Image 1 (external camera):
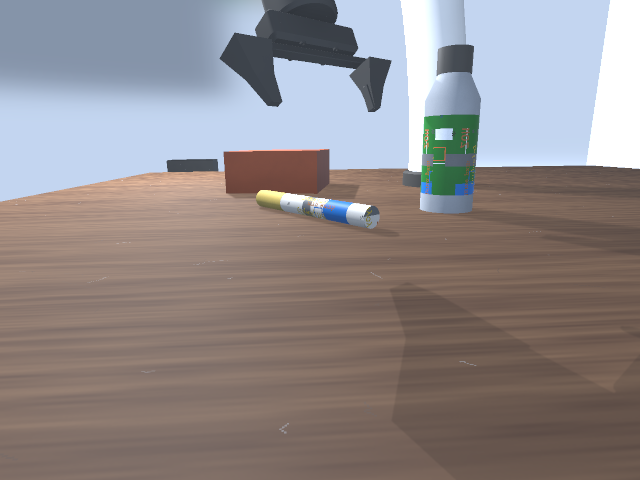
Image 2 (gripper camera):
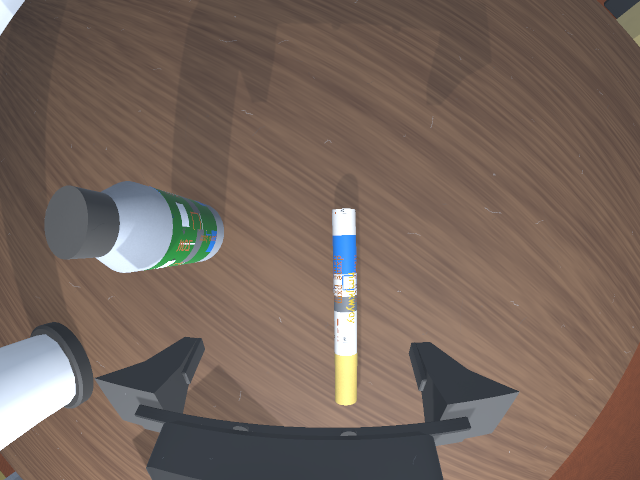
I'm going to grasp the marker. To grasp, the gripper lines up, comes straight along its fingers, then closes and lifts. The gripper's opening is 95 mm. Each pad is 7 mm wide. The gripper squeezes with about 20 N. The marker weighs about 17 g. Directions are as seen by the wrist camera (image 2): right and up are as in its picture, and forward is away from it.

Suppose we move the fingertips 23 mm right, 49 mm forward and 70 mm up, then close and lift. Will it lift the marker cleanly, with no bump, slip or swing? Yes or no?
No
